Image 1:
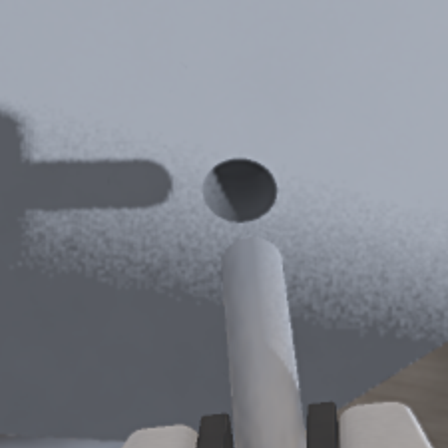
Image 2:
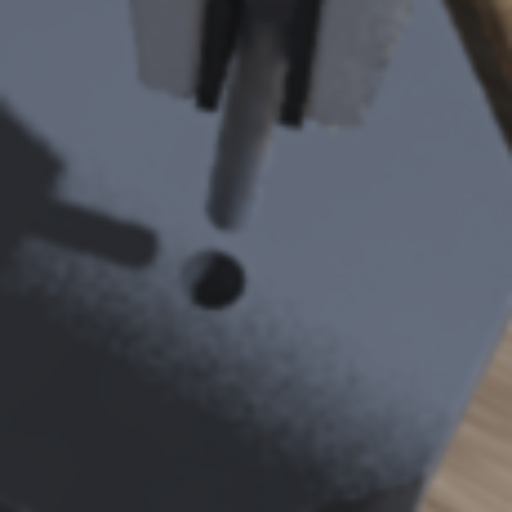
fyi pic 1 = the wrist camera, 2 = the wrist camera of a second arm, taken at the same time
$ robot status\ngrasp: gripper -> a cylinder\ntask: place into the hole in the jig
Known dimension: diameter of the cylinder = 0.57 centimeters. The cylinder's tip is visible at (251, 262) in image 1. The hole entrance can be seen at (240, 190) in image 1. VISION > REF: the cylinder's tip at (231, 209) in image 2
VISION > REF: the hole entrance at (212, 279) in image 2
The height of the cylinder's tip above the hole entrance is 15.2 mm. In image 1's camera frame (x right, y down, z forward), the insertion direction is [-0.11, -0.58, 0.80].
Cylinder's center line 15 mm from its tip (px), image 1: (261, 355)
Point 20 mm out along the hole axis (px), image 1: (241, 300)
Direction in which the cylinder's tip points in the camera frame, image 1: [-0.16, -0.58, 0.80]
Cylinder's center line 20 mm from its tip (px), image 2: (250, 113)
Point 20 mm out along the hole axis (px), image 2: (221, 192)
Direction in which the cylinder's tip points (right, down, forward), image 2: [-0.06, 0.41, 0.91]
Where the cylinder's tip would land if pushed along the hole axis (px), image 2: (224, 274)
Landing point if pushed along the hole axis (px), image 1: (250, 181)

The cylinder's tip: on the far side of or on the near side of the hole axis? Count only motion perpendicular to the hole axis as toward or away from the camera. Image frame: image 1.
Near side

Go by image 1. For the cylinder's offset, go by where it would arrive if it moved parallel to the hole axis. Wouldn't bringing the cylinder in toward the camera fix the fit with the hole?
No

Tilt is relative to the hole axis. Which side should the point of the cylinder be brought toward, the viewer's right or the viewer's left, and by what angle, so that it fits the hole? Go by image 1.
The viewer's right, 3°

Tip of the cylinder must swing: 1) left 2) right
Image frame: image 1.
2

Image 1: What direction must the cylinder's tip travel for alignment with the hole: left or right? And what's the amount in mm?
Left, 1.0 mm

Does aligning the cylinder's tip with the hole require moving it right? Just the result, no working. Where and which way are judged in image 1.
No
